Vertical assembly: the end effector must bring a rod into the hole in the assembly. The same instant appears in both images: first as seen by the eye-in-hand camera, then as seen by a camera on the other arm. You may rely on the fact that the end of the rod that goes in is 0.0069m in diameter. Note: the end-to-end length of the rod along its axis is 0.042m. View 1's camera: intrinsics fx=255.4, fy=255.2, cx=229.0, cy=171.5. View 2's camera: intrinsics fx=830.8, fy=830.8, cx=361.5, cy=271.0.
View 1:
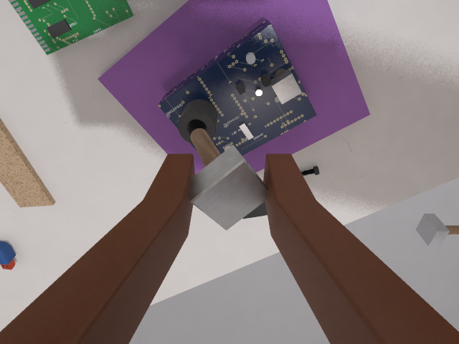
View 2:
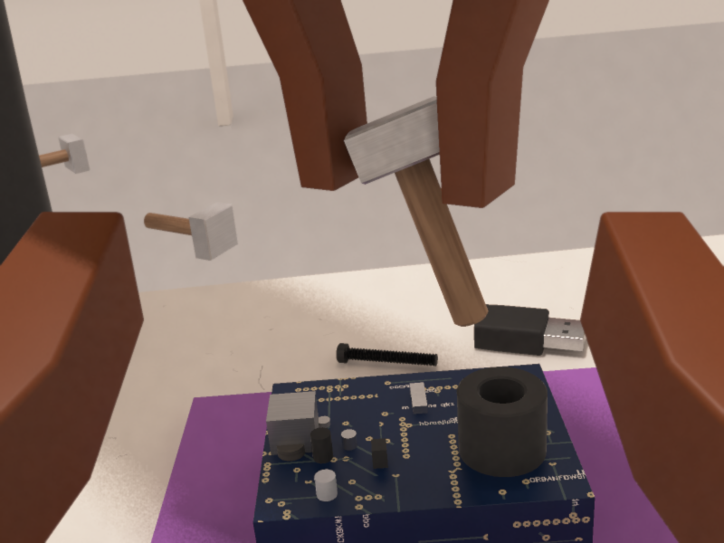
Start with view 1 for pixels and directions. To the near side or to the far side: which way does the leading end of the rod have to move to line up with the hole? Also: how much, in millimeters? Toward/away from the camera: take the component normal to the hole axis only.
Far side, 6.5 mm

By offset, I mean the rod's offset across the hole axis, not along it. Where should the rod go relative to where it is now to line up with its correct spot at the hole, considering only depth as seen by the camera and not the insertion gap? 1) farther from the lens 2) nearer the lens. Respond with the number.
1

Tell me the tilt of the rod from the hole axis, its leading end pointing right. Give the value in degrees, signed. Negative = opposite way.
-20

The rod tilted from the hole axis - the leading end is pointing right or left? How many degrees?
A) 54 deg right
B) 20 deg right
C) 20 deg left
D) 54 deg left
C

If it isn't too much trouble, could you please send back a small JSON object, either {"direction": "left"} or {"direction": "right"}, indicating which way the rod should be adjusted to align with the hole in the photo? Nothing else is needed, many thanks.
{"direction": "left"}

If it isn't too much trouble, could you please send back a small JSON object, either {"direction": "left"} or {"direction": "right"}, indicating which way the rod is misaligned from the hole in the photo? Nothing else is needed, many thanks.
{"direction": "right"}
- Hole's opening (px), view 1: [196, 128]
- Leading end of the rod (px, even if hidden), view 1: [198, 135]
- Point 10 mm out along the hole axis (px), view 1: [193, 138]
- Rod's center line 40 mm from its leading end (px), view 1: [232, 195]
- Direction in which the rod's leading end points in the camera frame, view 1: [-0.34, -0.54, 0.77]
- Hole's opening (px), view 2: [501, 389]
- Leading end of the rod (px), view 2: [472, 320]
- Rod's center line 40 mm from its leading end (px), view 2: [395, 124]
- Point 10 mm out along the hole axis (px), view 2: [501, 346]
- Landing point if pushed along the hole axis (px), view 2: [474, 399]
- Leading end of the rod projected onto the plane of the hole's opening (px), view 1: [203, 117]

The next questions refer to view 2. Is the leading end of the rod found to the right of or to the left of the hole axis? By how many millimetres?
Left, 5.6 mm
